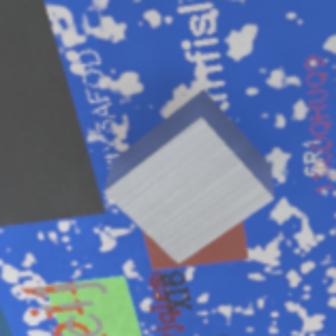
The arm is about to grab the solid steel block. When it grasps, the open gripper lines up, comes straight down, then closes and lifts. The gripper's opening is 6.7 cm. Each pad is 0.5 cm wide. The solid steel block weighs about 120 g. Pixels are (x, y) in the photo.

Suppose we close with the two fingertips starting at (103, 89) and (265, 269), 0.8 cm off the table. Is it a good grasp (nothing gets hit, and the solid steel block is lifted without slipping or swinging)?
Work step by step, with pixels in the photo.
Way in: clear.
The fingers overlap it by 0.9 cm from their tips.
Width at the pads: 2.7 cm
Once gripped, the pads press on it head-on.
Weight: about 120 g
Center of mass: (190, 179), 0.2 cm horizontally from the middle of where it's gripped
The pads can hold that.
Answer: Yes.
